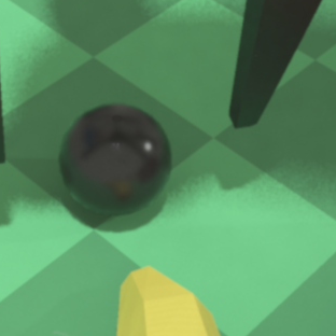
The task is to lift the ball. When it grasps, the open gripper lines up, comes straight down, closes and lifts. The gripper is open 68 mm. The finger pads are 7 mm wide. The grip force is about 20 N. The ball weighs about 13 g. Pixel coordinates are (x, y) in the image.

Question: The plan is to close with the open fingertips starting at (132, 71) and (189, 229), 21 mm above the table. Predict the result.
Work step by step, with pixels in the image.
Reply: Way in: clear.
The fingers overlap it by 10 mm from their tips.
They meet a corner or a slope.
That's too steep for friction to hold.
Answer: It slips out of the fingers as they lift.
